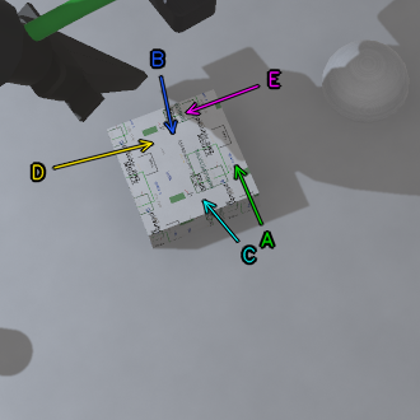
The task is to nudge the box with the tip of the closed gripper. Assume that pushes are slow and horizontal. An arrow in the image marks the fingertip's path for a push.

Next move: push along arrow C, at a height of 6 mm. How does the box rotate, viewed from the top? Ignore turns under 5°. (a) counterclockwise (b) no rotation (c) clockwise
b
